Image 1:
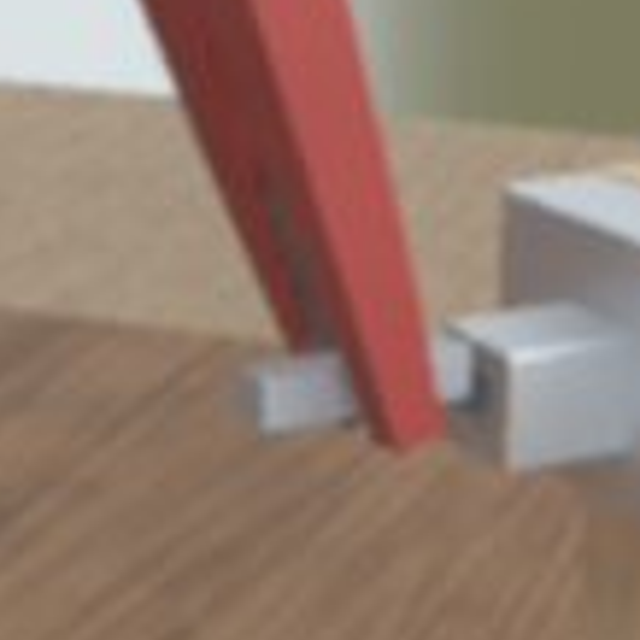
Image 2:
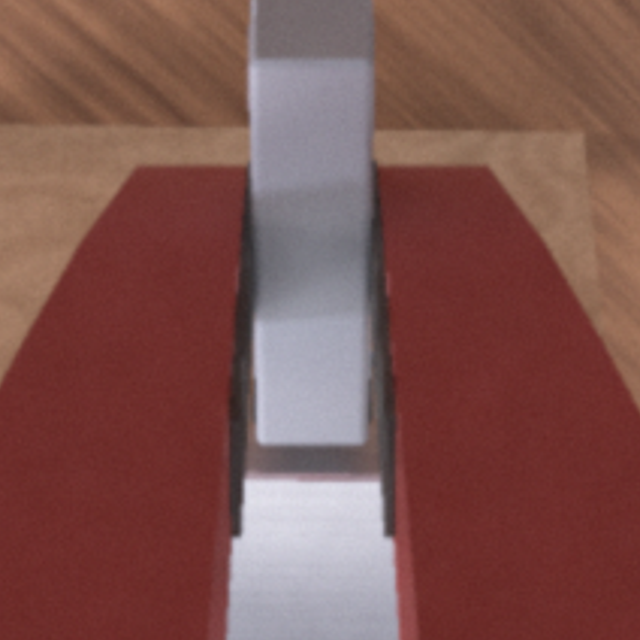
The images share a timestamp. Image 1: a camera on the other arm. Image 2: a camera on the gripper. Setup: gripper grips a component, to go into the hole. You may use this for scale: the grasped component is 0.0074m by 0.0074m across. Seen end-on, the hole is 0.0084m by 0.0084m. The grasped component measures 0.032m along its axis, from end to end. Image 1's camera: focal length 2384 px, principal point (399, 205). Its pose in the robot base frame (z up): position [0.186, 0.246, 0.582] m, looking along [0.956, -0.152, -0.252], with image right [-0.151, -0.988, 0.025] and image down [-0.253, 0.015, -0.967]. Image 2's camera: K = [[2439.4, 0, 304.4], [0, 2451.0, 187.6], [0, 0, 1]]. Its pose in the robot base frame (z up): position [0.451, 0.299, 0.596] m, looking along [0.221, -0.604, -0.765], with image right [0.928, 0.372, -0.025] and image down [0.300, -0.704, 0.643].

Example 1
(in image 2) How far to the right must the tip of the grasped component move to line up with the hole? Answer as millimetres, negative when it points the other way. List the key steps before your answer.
Tip at (312, 408), hole at (313, 385)
Gap along the axis ≈ 2.8 mm
Pushed straight in, it lands at (312, 437)
Its miss has a component of 0.6 px to the left
Scale that way ≈ 14.38 px/mm
Offset = 0.6 / 14.38 = 0.0 mm
So: 0.0
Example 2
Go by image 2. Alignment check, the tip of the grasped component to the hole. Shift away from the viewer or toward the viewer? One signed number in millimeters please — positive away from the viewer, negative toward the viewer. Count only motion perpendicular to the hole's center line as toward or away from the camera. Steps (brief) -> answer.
Image 2: tip at (312, 408), hole at (313, 385)
Image 1: tip at (456, 365), hole at (472, 397)
Let g be the gap along the axis, d the offset away from image 2's camera, and s the offset to the right in image 2
s ≈ 0.0 mm
In image 2 it looks -1.6 mm out along the axis: 0.71 g + 0.7 d = -1.6
In image 1 it looks -4.7 mm across the axis (down is positive): 0.93 d - 0.36 s = -4.7
Solving: g = 2.7 mm, d = -5.1 mm
So: 5.1
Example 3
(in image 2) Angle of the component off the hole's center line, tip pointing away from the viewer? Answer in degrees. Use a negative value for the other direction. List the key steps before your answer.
If it were straight, the component would be seen about 45° from end-on
It's seen about 45° from end-on
Its rear end leans 45 - 45 = 0°
So: 0
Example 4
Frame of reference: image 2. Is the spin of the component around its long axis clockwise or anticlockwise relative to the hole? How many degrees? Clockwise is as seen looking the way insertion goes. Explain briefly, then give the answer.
Across its tip, its midline runs from (258, 408) to (367, 408)
Matched to the hole, that would run from (258, 407) to (367, 409)
So it's rolled about 1° anticlockwise
So: 1 degree anticlockwise
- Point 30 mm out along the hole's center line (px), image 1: (281, 430)
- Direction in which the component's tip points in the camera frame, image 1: [0.86, -0.11, 0.50]
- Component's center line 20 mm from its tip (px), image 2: (312, 182)
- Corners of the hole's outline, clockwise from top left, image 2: (255, 342), (373, 344), (372, 429), (250, 427)
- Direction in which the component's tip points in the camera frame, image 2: [0.00, 0.77, 0.64]
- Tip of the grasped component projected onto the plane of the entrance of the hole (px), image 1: (473, 362)
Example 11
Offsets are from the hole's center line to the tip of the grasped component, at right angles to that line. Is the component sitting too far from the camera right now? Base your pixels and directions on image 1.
No
